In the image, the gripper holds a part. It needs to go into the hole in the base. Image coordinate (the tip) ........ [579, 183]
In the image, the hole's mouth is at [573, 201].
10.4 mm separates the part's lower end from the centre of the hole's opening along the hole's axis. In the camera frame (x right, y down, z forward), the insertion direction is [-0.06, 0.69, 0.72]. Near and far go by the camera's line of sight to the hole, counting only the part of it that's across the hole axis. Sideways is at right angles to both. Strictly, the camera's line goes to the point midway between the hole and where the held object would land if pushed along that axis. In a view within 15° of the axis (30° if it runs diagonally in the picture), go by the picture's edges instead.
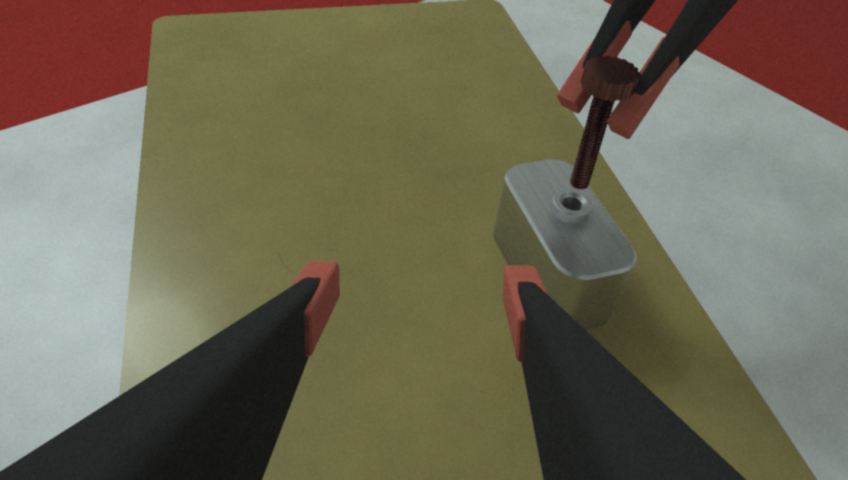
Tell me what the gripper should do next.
Shift the part 0.9 mm away from the viewer. Then push it straight in.

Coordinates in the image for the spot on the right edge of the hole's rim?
[583, 204]

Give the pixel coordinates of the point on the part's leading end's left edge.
[569, 181]

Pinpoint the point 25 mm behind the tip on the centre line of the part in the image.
[593, 133]

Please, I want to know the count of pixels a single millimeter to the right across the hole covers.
2.4

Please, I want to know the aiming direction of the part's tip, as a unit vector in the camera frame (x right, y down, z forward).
[-0.05, 0.69, 0.72]

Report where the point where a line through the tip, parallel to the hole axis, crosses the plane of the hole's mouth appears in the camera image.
[573, 202]

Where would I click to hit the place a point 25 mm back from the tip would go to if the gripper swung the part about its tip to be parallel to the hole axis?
[594, 133]
